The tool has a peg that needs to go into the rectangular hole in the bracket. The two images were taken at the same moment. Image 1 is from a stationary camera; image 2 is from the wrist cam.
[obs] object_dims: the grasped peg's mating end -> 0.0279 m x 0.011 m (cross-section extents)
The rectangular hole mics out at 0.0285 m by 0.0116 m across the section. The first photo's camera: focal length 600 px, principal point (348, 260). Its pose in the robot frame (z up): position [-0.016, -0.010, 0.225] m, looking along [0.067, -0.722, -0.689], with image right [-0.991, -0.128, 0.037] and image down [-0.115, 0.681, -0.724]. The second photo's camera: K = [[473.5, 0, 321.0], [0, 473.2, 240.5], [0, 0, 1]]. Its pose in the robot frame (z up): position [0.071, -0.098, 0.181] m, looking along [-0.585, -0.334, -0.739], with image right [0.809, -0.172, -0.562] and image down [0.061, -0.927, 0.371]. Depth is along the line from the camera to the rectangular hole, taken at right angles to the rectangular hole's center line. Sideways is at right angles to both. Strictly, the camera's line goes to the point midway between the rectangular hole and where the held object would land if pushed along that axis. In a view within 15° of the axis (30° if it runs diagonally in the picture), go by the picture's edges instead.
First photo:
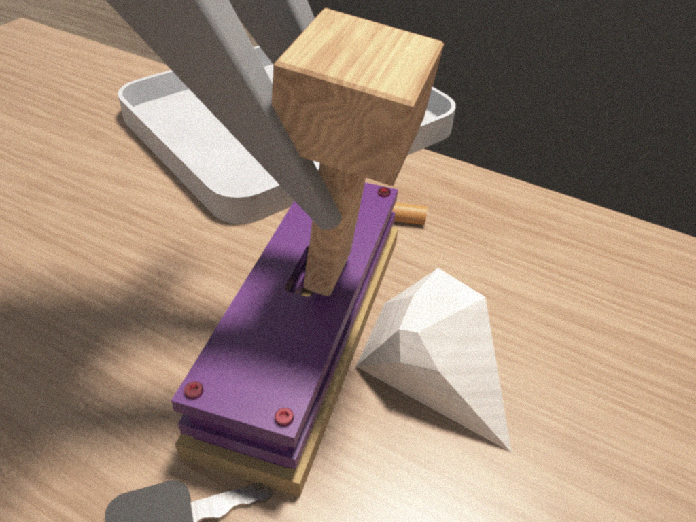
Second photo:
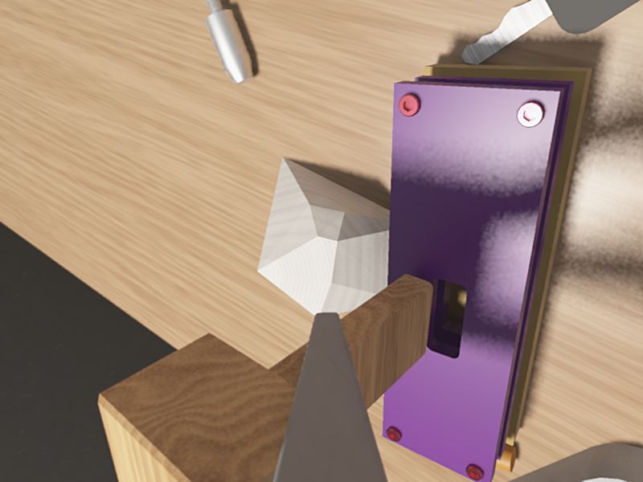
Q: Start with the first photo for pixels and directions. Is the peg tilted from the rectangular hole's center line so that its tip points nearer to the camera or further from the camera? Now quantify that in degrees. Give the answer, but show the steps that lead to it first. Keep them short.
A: If it were straight, the peg would be seen about 46° from end-on
It's seen about 42° from end-on
Its rear end leans 46 - 42 = 4° nearer to the camera, so its tip points further from the camera
Answer: Further, 4°
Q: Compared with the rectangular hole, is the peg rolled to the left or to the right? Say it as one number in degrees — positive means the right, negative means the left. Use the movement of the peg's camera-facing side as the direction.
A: -1
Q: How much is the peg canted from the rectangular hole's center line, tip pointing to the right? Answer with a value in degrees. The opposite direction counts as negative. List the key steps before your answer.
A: Tip at (327, 269)
50 mm back along its center line: (344, 170)
If it were straight, that would be at (329, 164)
The difference has a component of 14.4 px to the right
At about 2.97 px/mm, that's 14.4 / 2.97 = 4.8 mm
Its rear end leans asin(4.8 / 50) = 6° that way, so its tip points to the left
Answer: -6
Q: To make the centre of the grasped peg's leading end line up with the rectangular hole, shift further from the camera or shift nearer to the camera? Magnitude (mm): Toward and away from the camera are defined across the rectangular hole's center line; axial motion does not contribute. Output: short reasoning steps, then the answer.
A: The first photo: tip at (327, 269), rectangular hole at (309, 269)
The second photo: tip at (415, 314), rectangular hole at (445, 319)
Let g be the gap along the axis, d the offset away from the first photo's camera, and s the offset to the right in the first photo
s ≈ 7.5 mm
In the first photo it looks -0.1 mm out along the axis: 0.71 g + 0.7 d - 0.02 s = -0.1
In the second photo it looks -8.4 mm across the axis (right is positive): 0.69 d - 0.73 s = -8.4
Solving: g = 4.2 mm, d = -4.2 mm
Answer: Further, 4.2 mm
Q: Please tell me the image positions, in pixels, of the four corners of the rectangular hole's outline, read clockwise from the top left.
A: (307, 244), (333, 250), (310, 297), (282, 290)
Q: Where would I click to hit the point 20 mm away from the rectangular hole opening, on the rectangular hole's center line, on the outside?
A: (308, 232)
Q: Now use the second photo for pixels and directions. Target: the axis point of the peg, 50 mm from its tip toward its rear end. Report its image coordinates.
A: (314, 398)
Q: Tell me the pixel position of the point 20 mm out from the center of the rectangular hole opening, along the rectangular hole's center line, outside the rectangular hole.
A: (420, 353)
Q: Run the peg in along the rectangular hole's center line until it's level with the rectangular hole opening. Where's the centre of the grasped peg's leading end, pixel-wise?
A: (421, 307)
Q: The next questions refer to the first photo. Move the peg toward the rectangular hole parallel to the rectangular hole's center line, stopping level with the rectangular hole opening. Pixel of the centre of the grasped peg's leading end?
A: (327, 277)
